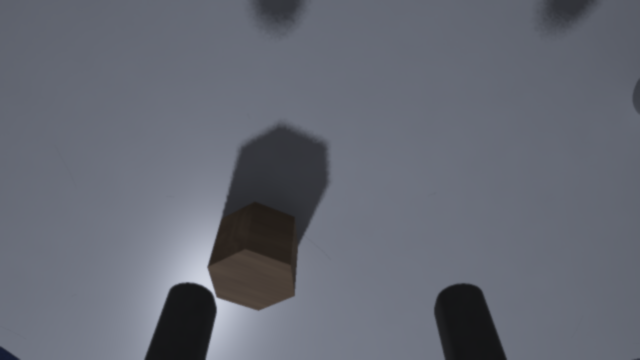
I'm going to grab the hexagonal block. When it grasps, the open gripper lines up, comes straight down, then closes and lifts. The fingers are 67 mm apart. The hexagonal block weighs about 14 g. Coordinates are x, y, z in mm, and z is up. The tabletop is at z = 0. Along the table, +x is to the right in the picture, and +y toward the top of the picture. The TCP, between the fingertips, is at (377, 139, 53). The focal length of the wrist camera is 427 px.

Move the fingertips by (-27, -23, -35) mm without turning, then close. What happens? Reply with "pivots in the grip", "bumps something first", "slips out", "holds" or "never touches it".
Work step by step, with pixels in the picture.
Open fingertips: (174, 263) and (339, 264)
Their height above the table: 17 mm
Way in: clear.
The fingers overlap it by 10 mm from their tips.
Width at the pads: 31 mm
Once gripped, the pads press on it head-on.
Weight: about 14 g
Center of mass: (256, 256), 1 mm horizontally from the middle of where it's gripped
The pads can hold that.
Answer: holds

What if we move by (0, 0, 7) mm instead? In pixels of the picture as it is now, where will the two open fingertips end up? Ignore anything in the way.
(212, 322) and (441, 323)

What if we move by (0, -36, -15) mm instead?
(238, 327) and (411, 328)

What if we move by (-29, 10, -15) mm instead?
(132, 240) and (340, 241)

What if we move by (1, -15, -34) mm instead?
(242, 253) and (413, 253)
